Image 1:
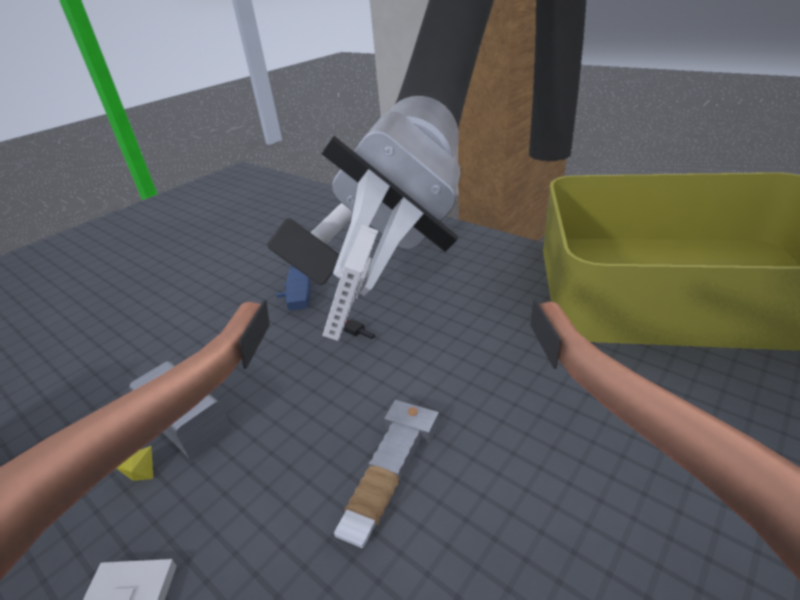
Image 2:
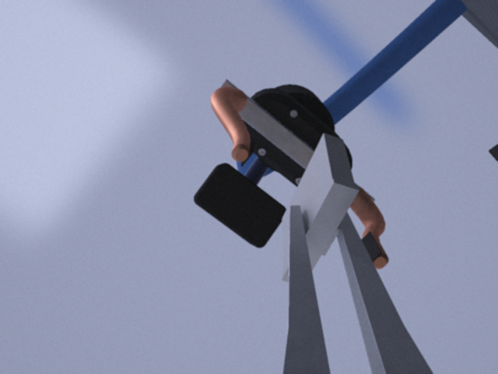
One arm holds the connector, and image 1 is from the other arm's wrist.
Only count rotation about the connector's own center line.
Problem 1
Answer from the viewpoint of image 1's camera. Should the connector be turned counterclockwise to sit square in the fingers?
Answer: no
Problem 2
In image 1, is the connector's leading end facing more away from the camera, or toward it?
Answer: toward
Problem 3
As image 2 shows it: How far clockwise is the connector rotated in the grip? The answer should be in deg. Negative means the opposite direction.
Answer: 18.8
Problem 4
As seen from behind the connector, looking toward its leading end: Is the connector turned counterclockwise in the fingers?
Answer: no
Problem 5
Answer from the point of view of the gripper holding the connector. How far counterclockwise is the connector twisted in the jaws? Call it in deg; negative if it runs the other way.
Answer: -18.8
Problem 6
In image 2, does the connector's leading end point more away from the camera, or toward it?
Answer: away
